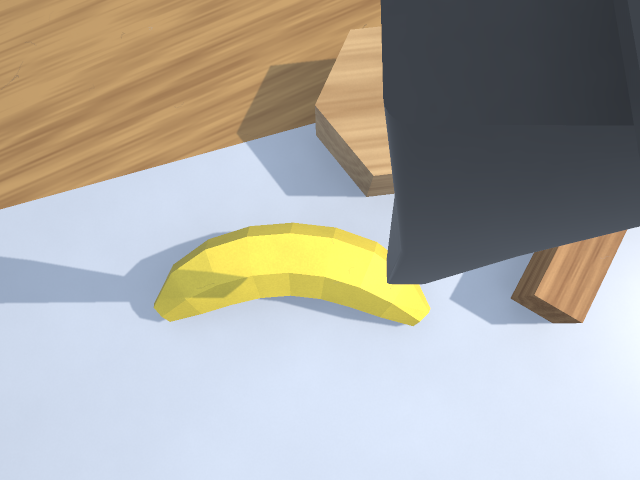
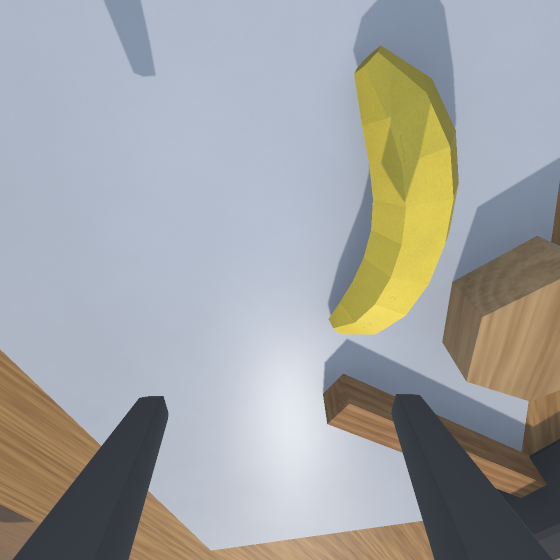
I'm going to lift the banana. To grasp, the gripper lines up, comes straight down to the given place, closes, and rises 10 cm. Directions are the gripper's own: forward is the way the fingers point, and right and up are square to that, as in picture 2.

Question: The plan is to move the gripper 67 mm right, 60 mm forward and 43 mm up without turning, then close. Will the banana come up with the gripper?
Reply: Yes.

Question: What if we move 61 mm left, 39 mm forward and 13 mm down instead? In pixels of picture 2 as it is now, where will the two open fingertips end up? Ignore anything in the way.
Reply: (63, 351) and (230, 350)

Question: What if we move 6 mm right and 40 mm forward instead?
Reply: (206, 327) and (380, 325)

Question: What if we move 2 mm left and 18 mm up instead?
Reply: (150, 367) and (399, 365)

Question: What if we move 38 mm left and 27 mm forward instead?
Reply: (90, 350) and (279, 348)

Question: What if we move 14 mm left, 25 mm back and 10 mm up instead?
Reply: (79, 462) and (376, 459)

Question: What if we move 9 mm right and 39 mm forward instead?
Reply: (212, 329) and (387, 327)

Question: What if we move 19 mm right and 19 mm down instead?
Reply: (227, 439) and (436, 437)
